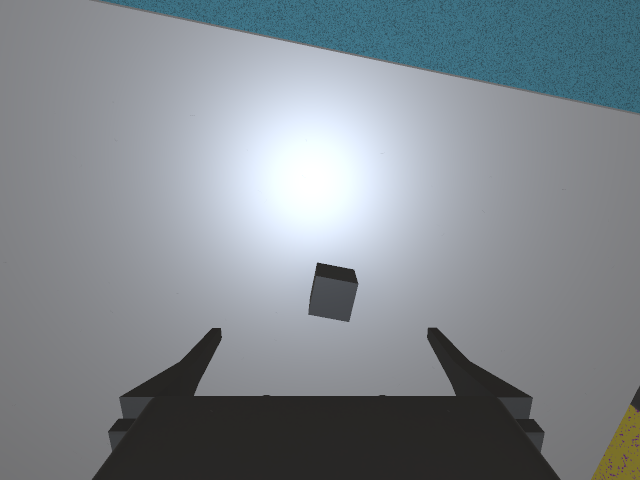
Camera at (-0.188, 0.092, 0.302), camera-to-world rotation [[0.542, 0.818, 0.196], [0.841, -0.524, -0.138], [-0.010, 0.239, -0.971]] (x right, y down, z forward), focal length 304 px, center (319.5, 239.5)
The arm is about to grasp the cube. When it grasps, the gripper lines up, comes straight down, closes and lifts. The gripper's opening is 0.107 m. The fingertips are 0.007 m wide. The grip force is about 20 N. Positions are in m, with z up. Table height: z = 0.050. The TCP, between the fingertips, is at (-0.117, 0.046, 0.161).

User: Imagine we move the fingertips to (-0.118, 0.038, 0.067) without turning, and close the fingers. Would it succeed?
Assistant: Yes
